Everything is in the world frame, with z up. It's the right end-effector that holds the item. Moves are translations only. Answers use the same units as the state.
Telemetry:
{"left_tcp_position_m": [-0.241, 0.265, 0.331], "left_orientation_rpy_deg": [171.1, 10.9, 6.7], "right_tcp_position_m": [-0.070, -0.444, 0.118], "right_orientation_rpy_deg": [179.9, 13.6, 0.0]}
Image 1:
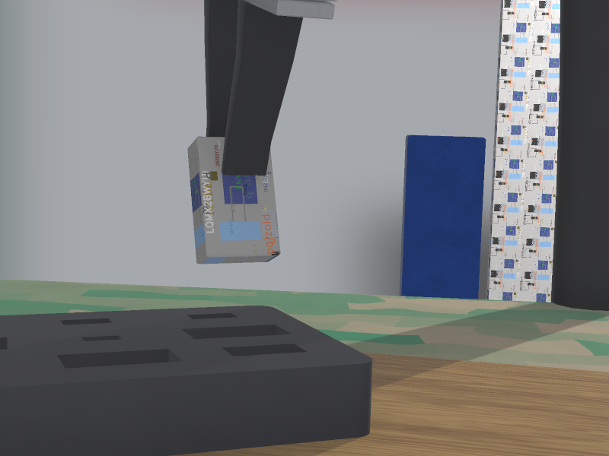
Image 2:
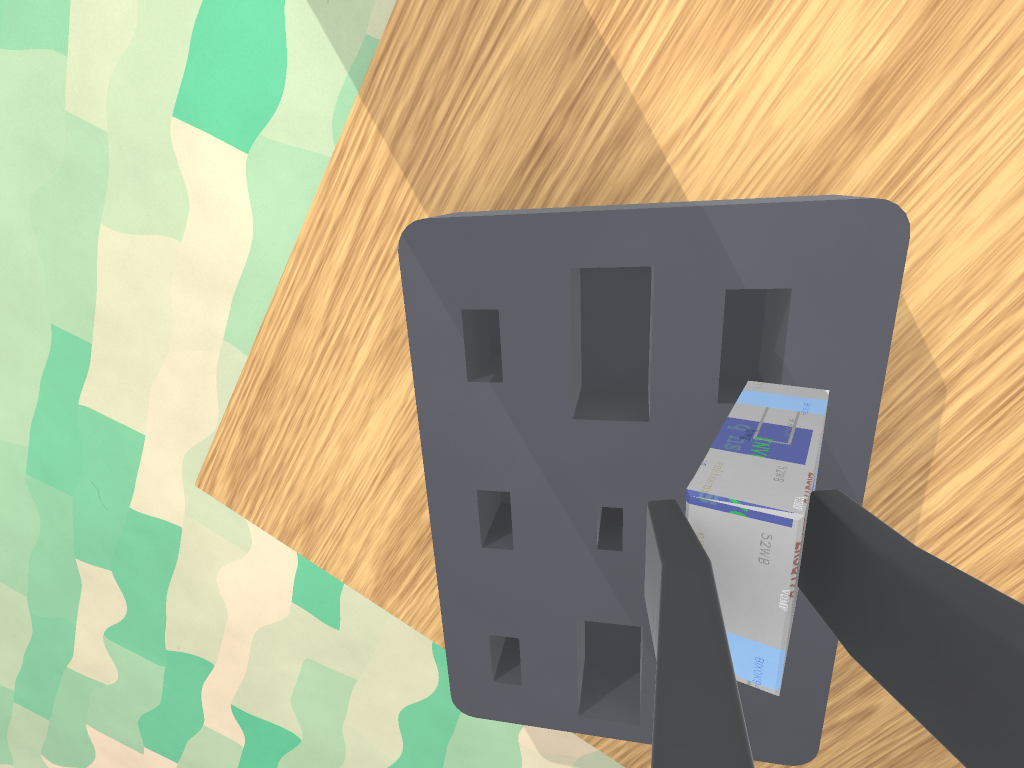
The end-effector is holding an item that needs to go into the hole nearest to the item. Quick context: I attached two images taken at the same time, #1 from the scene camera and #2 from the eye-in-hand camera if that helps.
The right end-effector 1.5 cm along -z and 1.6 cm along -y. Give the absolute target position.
[-0.070, -0.460, 0.103]
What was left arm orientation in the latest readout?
[171.1, 10.9, 6.7]
